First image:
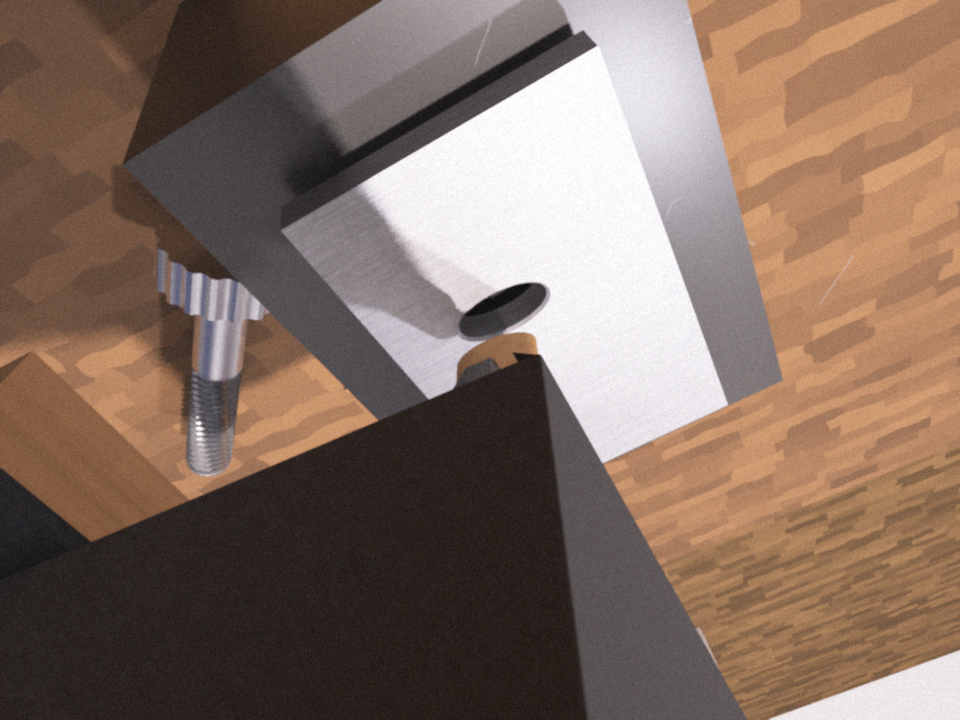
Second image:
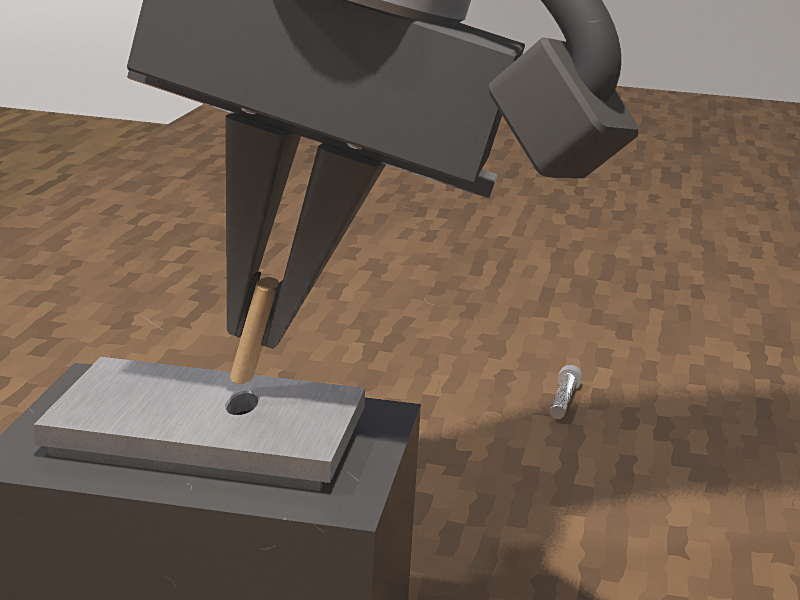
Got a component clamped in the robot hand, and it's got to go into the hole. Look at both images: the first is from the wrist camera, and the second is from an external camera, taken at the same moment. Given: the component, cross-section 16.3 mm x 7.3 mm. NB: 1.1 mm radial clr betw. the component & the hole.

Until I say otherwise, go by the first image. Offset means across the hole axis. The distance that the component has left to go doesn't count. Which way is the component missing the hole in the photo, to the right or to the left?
It's missing it to the left.
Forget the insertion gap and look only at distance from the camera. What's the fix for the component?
Move it toward the camera.
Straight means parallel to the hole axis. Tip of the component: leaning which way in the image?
Right
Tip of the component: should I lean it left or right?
Left.
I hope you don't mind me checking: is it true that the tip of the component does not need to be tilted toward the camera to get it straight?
No
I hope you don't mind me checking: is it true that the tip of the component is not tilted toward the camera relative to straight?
Yes
